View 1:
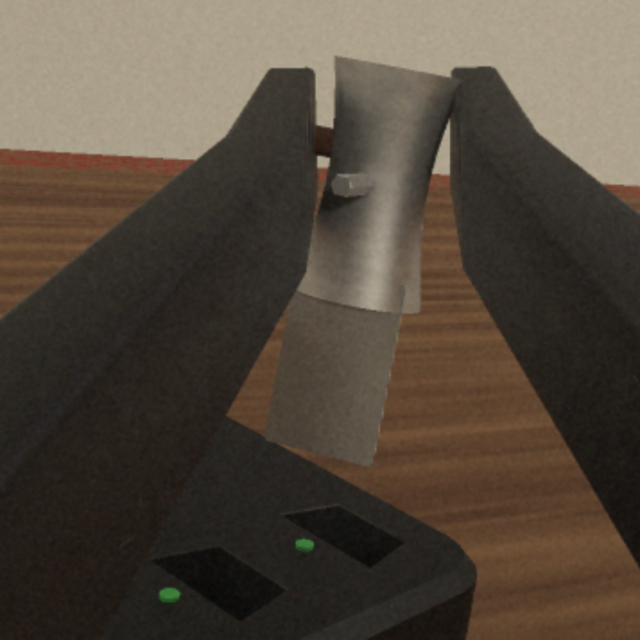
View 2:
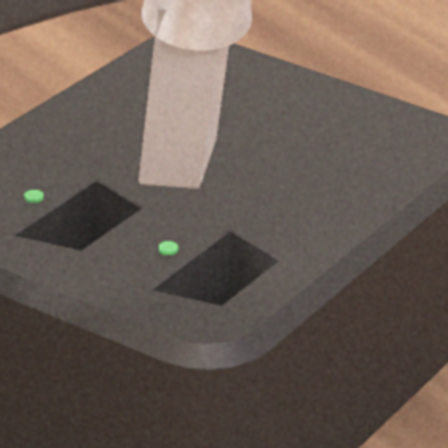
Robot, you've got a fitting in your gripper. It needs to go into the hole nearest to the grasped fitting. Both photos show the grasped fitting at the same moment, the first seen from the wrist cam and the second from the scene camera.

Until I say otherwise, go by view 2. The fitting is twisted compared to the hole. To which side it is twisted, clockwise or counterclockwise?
Counterclockwise

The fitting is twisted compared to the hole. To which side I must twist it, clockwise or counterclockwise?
Clockwise

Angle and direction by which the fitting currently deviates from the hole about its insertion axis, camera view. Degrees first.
25° counterclockwise

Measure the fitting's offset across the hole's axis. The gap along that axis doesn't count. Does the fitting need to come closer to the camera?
Yes.

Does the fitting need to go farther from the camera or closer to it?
Closer to the camera, by 3.4 mm.

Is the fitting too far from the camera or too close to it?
Too far from the camera, by 3.4 mm.

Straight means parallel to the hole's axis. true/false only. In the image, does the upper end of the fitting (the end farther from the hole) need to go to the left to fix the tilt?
true

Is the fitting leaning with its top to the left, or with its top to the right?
Top to the right

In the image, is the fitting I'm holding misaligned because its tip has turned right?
No

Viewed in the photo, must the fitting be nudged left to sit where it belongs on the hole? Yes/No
No
